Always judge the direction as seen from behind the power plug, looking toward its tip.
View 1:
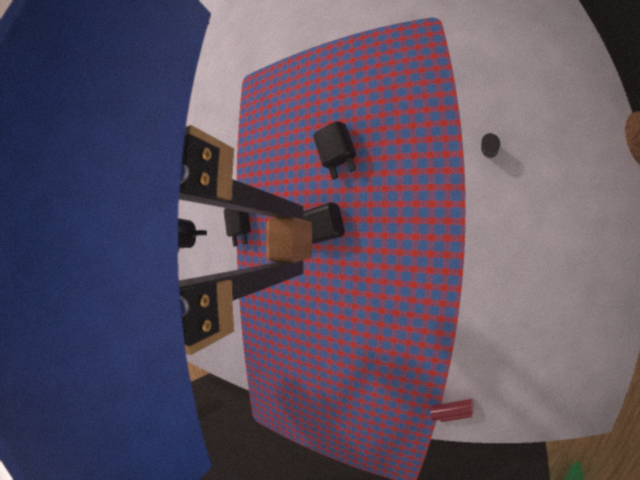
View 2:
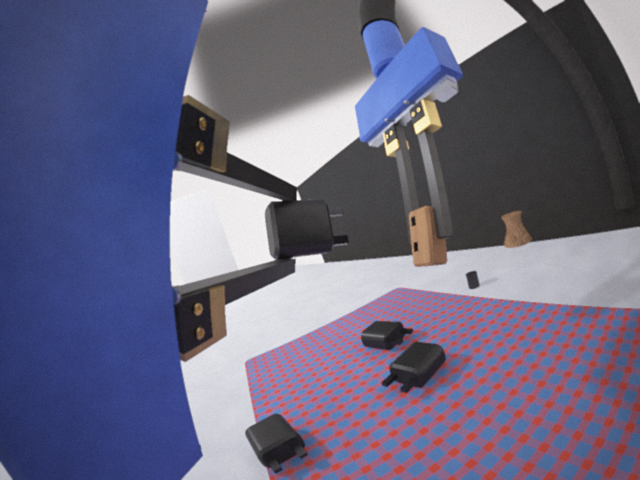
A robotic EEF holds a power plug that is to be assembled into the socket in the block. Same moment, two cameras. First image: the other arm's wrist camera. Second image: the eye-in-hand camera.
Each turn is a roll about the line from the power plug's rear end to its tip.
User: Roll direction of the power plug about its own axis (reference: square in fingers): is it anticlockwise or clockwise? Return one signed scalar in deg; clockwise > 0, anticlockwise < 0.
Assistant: -15
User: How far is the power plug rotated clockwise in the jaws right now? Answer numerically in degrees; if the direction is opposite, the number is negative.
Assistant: -15
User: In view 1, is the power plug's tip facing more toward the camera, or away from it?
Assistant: Toward
